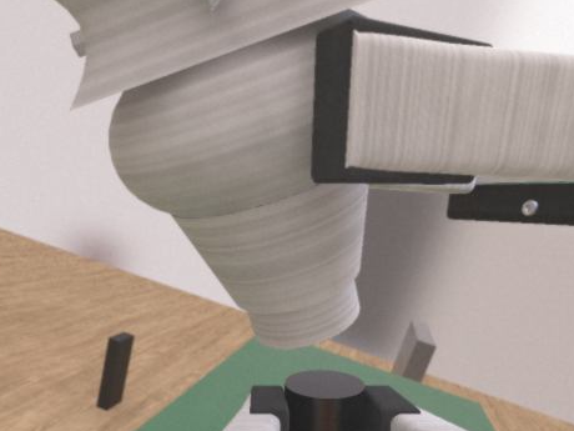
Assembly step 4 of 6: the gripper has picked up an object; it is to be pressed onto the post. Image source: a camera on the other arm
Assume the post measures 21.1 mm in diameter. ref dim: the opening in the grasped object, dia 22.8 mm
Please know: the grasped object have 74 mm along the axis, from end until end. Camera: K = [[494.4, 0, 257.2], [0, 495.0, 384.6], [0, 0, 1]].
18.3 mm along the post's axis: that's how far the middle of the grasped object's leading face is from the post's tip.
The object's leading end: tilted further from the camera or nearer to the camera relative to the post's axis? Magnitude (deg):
15.9° further
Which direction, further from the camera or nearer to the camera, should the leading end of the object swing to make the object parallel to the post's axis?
nearer
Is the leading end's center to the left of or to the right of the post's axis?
left
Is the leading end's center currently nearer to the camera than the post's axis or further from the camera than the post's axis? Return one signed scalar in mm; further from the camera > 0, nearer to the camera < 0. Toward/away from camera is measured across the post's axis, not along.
-4.7
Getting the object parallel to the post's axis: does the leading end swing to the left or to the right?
left
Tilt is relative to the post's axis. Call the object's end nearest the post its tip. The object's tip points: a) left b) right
b
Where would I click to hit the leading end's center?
(305, 318)
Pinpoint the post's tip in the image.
(324, 383)
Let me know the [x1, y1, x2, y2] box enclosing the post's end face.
[284, 370, 364, 398]
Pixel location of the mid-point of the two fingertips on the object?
(228, 130)
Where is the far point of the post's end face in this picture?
(324, 370)
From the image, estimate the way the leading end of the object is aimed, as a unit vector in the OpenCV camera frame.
[0.29, 0.78, 0.55]
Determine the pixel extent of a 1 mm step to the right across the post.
3.8
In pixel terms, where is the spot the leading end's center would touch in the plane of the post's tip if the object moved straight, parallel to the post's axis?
(303, 388)
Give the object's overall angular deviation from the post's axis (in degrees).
21.7
